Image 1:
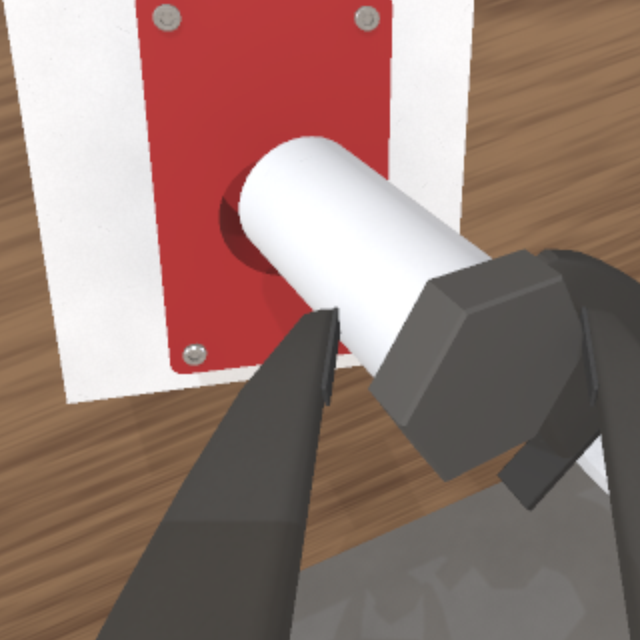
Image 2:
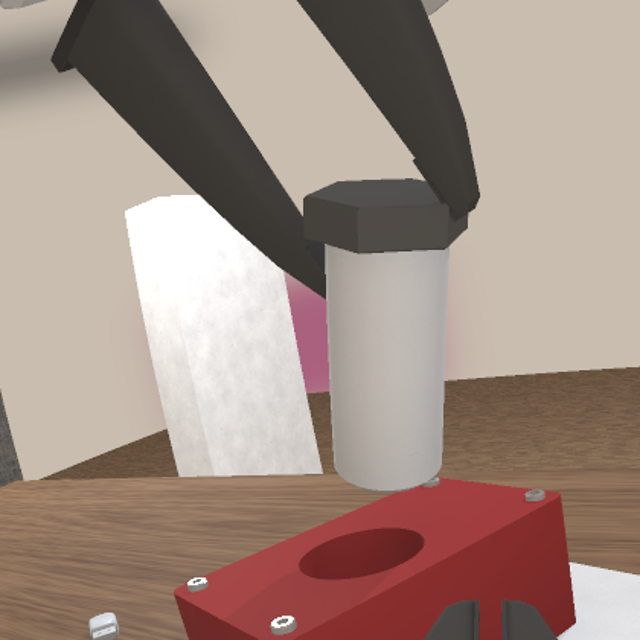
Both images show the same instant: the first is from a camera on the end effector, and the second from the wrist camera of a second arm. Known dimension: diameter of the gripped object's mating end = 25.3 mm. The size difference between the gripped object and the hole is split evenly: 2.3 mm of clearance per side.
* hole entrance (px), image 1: (289, 215)
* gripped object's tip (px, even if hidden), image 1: (297, 193)
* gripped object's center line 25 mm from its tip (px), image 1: (361, 251)
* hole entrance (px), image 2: (361, 552)
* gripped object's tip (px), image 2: (388, 467)
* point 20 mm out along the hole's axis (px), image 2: (343, 469)
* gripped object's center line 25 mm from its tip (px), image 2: (387, 369)
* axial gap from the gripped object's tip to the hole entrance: 0.0167 m
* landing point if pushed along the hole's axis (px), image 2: (401, 533)
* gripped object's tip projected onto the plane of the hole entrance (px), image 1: (288, 163)
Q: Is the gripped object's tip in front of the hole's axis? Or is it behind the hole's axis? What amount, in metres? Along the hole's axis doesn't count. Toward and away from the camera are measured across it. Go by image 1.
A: 0.0121 m in front
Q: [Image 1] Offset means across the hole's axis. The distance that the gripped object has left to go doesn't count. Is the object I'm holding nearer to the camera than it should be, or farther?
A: It's nearer than it should be.
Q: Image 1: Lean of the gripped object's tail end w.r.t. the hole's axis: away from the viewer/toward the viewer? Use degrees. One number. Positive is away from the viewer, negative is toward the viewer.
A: 9
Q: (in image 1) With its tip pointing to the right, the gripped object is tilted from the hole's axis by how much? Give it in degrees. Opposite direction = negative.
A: -18
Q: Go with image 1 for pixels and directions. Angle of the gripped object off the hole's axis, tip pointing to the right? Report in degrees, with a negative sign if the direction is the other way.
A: -18
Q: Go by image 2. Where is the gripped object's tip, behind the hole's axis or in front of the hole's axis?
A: behind
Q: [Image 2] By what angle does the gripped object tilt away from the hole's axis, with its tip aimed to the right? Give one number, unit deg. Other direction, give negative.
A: -8
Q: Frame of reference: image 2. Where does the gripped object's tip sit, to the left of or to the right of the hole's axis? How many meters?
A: 0.0102 m right
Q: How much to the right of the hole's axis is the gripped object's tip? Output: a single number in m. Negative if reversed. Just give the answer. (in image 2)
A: 0.0102
